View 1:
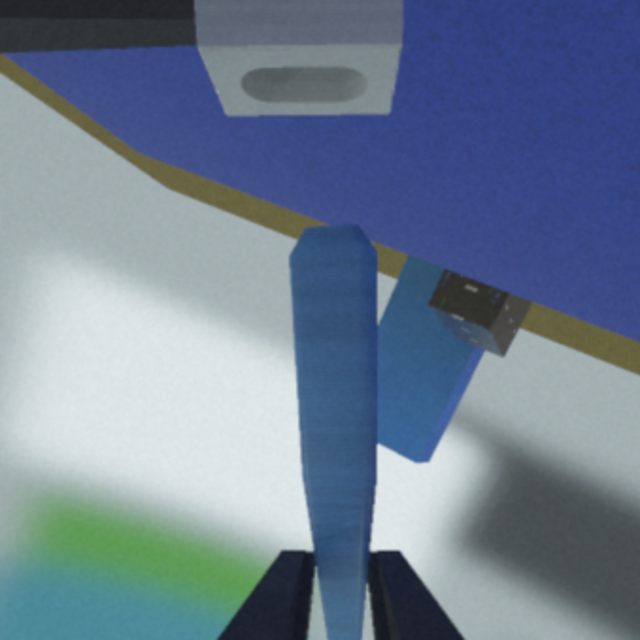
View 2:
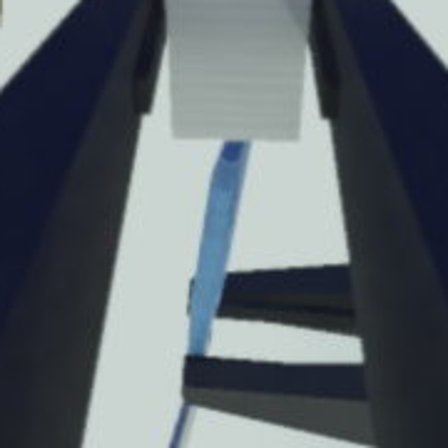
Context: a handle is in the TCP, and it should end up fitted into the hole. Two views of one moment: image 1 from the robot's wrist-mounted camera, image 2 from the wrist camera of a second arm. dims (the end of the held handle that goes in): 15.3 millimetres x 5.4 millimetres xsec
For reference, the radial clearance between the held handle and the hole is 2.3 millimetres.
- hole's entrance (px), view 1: (304, 85)
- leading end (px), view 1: (331, 227)
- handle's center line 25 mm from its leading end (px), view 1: (336, 381)
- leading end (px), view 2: (234, 142)
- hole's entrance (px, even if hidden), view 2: (236, 74)
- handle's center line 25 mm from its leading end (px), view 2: (219, 228)
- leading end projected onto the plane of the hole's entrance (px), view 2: (236, 58)
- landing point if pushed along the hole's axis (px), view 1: (329, 85)
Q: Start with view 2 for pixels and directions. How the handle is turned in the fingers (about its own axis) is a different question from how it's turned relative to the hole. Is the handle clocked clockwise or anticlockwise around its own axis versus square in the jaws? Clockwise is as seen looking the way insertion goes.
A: anticlockwise
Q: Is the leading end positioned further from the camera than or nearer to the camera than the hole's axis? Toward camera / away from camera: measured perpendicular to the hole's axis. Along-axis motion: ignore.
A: further
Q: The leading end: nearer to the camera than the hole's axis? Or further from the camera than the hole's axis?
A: further
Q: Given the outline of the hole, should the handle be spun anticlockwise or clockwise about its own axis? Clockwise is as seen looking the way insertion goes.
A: clockwise
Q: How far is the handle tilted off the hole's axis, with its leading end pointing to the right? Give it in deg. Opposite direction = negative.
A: 6
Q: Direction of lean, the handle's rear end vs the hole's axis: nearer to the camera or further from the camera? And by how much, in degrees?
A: 1° further
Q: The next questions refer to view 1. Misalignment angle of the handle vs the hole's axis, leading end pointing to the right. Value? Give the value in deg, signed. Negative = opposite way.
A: -1
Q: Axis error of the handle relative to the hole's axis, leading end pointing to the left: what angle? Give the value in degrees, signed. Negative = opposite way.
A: 1
